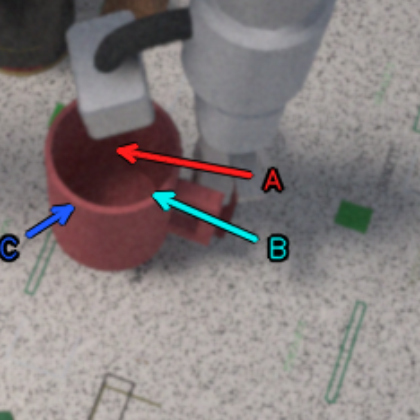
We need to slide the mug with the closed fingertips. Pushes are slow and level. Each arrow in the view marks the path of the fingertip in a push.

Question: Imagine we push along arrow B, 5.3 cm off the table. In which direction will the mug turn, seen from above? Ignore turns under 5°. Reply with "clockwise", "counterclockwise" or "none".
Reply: none
